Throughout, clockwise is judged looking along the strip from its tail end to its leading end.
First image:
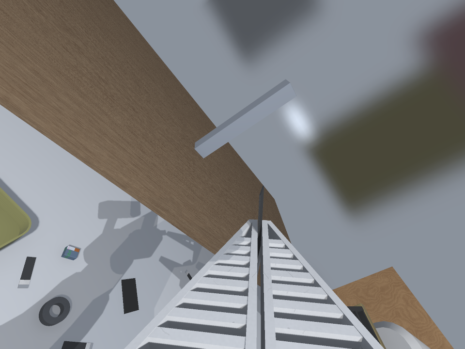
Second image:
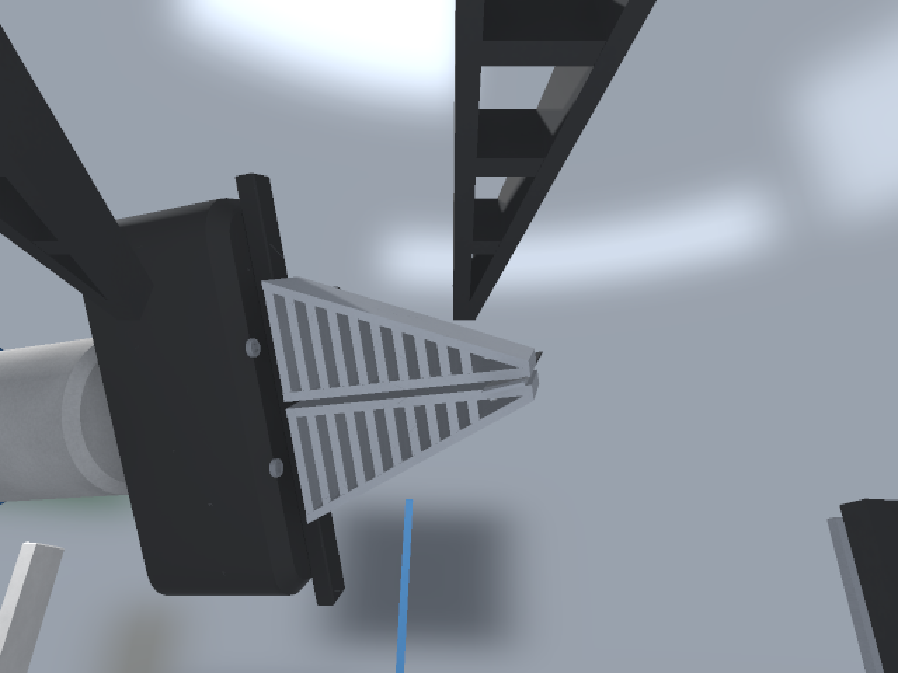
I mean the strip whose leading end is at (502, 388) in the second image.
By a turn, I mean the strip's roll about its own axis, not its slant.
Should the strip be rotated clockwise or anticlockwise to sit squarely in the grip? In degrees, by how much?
Anticlockwise, 8°
